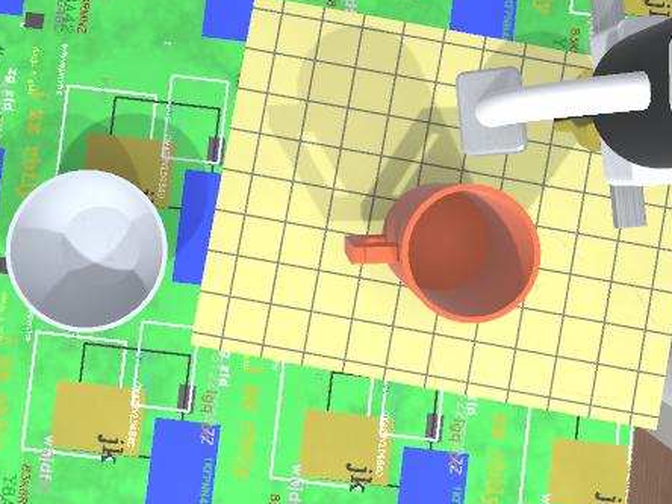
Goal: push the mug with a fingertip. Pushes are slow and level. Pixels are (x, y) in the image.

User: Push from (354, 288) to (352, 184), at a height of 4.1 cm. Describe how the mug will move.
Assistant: It slides, and turns clockwise by about 50° (seen from above).
